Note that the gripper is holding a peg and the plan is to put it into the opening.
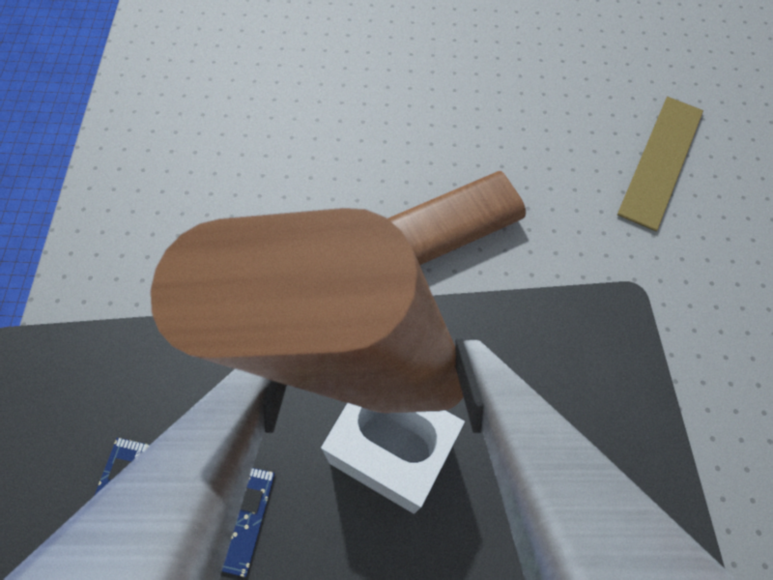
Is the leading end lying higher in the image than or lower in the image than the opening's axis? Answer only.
Lower

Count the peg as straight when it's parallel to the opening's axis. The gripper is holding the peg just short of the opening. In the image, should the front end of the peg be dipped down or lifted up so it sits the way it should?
down

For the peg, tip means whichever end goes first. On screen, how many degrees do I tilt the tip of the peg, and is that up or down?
8°, down

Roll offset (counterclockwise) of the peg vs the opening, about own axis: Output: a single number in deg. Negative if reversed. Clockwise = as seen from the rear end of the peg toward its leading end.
30

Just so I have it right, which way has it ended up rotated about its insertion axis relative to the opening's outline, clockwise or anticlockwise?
Anticlockwise

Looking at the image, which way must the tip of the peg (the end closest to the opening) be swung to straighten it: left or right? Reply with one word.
left

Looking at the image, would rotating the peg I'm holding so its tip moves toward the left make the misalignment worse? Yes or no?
No
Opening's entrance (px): (397, 429)
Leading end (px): (410, 382)
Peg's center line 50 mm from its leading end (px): (380, 358)
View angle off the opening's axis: 11°
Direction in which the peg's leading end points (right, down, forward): [0.18, 0.25, 0.95]
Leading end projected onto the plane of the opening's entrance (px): (400, 434)
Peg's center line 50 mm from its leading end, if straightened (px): (422, 326)
